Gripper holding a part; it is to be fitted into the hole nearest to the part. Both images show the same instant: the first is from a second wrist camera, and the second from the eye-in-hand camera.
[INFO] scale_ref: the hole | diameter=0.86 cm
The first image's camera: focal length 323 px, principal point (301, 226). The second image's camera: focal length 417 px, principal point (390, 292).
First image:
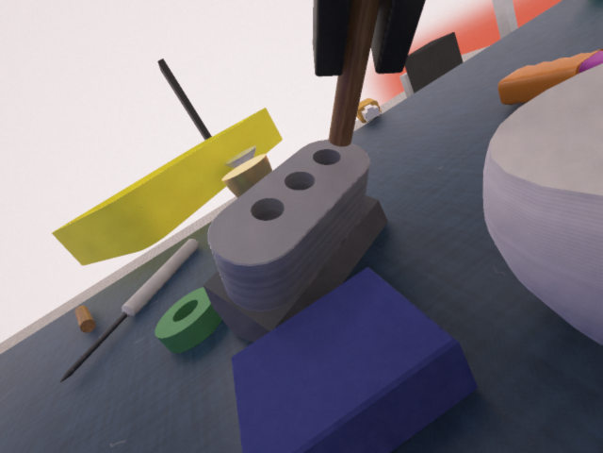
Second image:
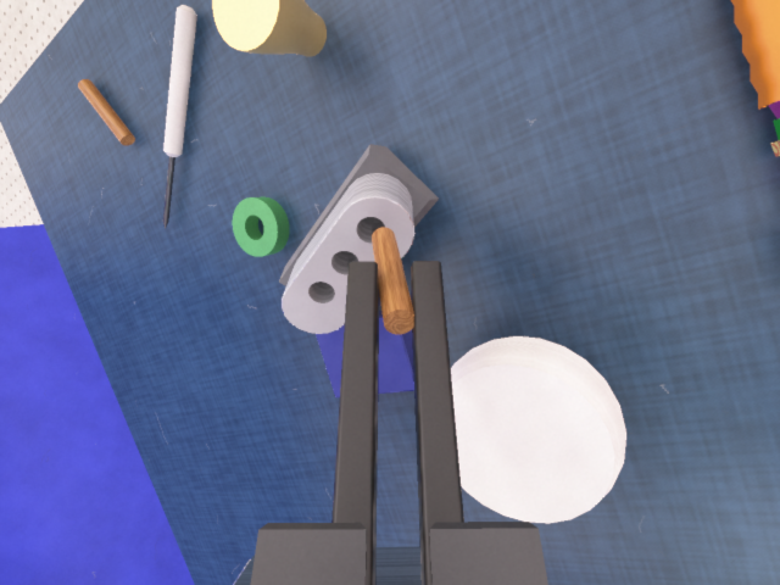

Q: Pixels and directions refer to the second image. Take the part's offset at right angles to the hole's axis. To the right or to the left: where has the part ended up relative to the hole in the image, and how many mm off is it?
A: To the right, 4 mm

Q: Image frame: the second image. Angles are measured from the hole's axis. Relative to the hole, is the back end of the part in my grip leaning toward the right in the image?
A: Yes
